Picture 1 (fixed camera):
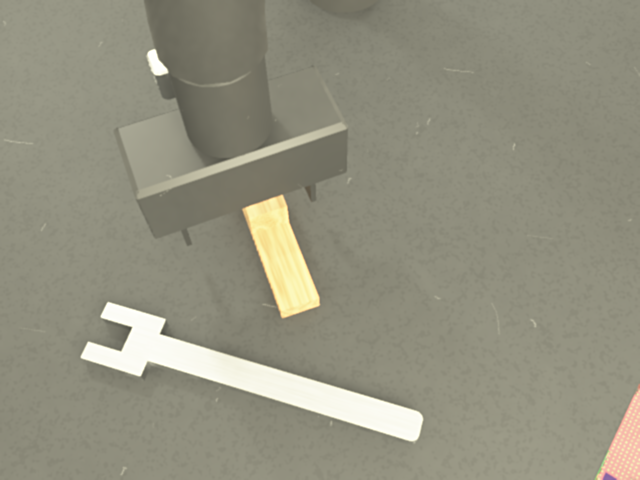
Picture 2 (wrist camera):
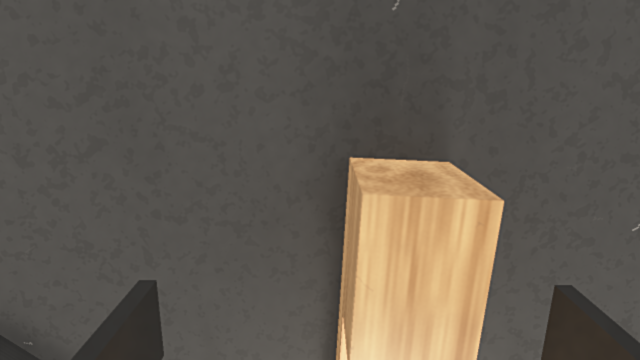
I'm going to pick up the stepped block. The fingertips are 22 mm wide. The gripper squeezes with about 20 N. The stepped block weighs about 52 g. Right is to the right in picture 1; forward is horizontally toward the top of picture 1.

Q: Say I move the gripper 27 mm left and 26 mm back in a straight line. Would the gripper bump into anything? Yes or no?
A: Yes
